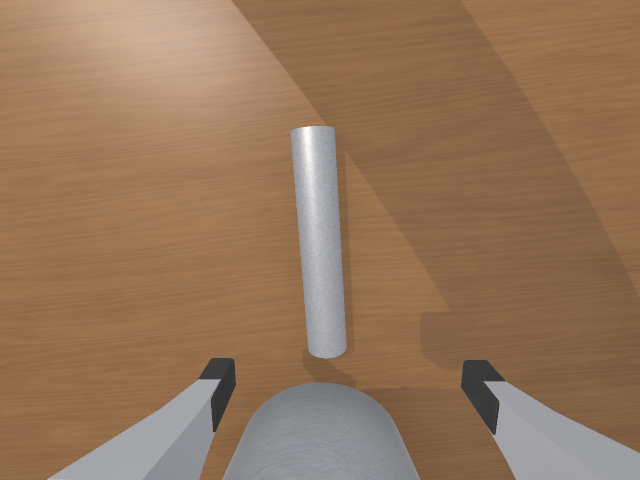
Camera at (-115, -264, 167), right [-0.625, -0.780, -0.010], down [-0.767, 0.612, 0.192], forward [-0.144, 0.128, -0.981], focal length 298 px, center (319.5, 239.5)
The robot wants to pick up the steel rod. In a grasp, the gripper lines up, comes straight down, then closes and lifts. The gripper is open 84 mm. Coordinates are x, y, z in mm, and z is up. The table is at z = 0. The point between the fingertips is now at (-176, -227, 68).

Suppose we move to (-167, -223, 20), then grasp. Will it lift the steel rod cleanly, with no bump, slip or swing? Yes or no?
No

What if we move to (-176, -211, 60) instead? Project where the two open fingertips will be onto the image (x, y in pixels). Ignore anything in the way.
(211, 382) and (419, 383)
